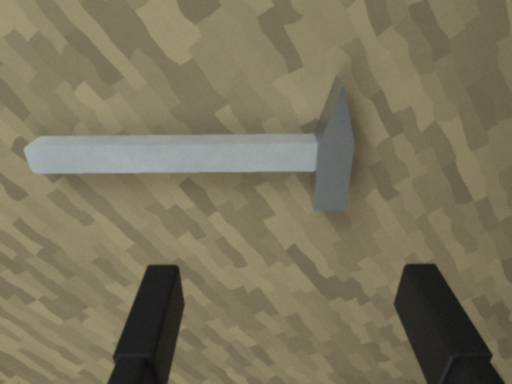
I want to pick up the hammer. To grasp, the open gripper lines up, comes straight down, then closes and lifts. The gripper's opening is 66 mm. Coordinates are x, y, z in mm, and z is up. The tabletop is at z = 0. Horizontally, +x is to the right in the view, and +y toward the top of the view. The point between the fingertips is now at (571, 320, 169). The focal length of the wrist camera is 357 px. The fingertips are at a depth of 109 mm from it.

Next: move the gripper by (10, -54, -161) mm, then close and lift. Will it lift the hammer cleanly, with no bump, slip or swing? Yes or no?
No
